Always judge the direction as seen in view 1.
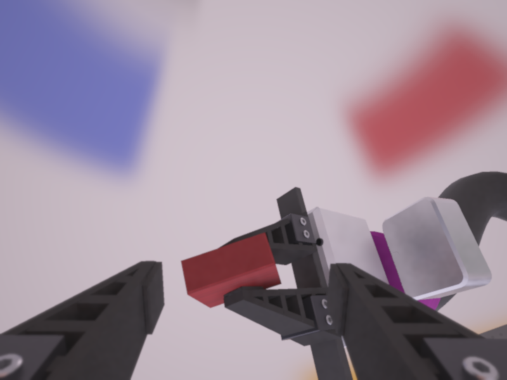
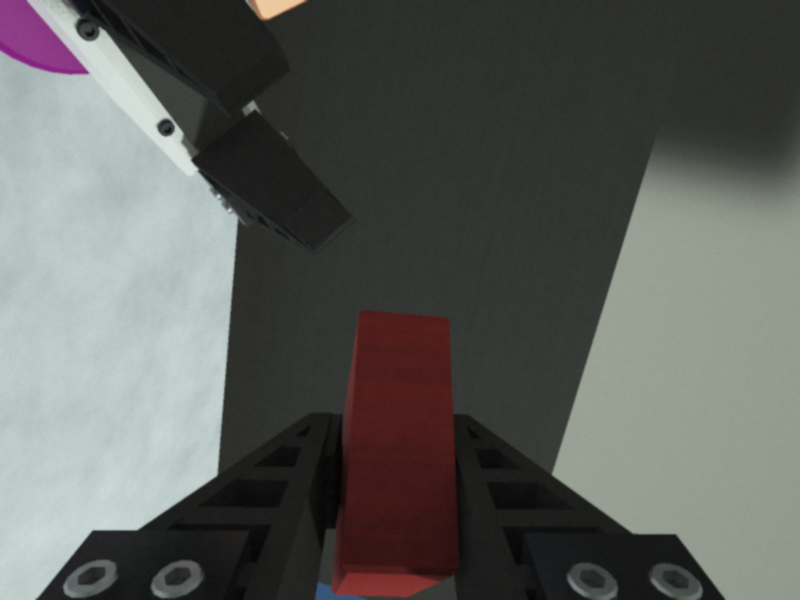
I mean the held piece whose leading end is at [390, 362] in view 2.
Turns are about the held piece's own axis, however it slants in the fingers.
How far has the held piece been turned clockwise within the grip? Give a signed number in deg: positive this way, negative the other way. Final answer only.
-7

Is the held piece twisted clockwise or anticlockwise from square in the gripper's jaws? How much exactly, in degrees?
7° anticlockwise
